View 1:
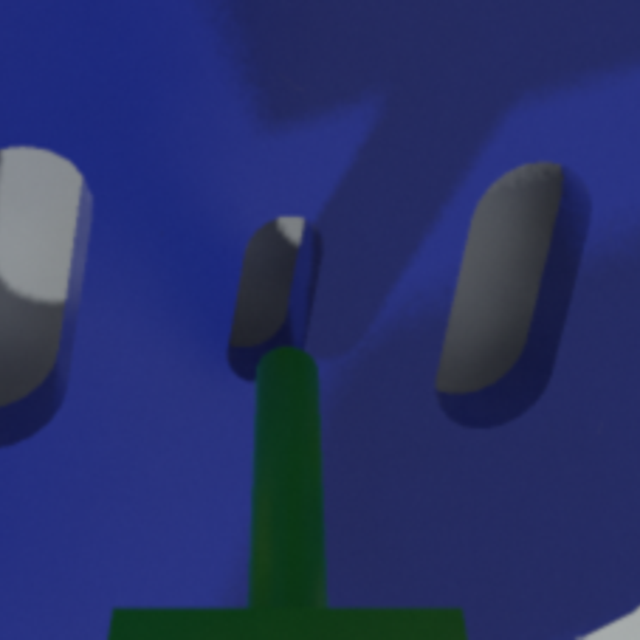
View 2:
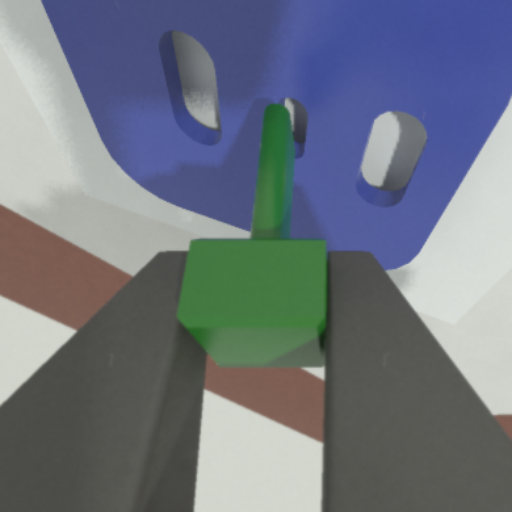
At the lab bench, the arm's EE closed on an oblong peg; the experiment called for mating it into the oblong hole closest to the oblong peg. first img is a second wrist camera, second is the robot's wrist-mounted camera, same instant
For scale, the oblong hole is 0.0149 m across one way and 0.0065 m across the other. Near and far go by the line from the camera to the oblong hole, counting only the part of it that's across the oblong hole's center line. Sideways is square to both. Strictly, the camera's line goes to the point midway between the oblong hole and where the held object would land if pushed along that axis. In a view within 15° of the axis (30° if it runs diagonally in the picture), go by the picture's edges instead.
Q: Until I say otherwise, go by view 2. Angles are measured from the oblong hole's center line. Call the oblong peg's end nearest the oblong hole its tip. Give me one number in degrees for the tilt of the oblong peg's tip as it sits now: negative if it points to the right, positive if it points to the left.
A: +16°
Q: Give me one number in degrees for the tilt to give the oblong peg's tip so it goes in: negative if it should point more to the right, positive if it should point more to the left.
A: -16°
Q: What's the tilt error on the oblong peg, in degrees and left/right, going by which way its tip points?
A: 16° left
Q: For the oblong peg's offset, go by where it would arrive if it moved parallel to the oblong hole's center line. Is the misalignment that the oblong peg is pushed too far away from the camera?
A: No
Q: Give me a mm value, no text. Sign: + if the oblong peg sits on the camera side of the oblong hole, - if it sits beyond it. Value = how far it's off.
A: 5.4
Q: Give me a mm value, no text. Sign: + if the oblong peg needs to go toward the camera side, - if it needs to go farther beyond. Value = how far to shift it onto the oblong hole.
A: -5.4
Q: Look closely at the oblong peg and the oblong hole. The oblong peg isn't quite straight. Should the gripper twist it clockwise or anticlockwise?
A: clockwise
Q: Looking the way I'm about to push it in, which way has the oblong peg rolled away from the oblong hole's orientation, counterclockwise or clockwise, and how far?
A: Counterclockwise, 9°.
